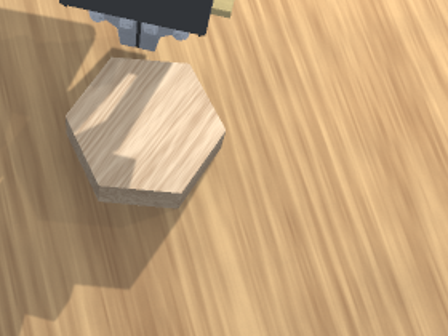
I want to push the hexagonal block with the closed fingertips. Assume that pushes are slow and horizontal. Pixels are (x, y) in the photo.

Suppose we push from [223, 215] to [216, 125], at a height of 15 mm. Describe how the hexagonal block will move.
It slides, and turns counterclockwise by about 25° (seen from above).

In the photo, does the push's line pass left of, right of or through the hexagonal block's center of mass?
Right of it
